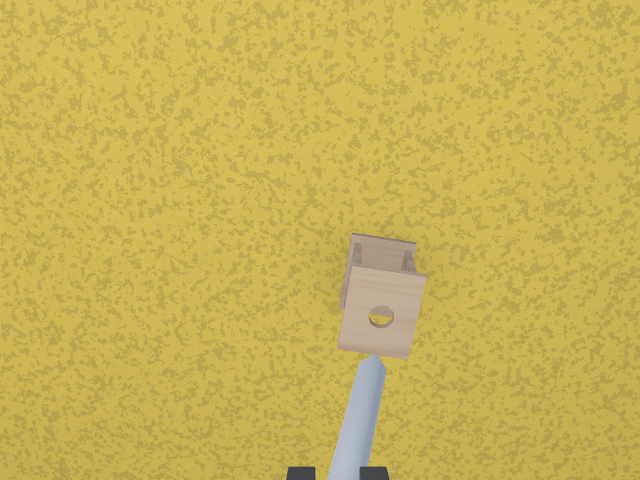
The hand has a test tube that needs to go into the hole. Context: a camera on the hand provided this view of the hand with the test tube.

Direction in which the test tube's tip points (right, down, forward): [0.20, -0.33, 0.92]
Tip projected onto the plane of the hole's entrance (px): [371, 316]
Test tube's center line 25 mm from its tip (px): [366, 395]
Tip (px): [375, 357]
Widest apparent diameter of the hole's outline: 26 px
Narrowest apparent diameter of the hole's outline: 23 px
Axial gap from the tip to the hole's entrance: 33.1 mm
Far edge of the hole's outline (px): [382, 328]
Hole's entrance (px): [381, 316]
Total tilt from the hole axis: 9°
